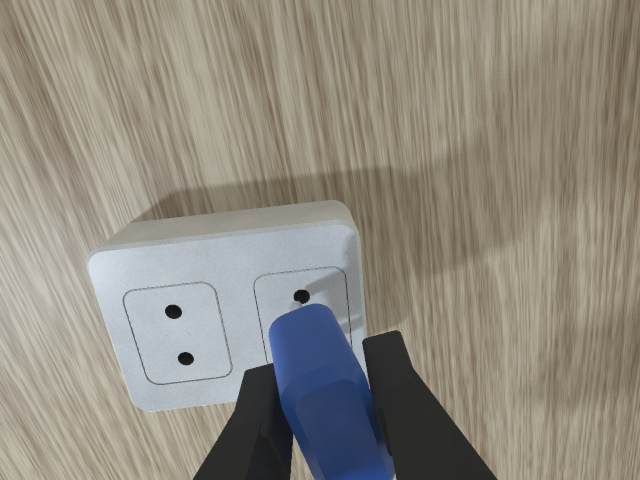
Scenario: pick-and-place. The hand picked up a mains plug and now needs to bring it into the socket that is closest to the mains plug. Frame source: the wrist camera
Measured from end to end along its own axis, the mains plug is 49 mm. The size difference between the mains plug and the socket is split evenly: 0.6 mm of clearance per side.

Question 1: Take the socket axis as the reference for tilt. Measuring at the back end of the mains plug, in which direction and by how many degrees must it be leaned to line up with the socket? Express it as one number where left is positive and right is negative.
+9.6°

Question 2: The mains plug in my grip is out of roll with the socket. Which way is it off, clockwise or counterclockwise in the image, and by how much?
Counterclockwise, by 11.5°.
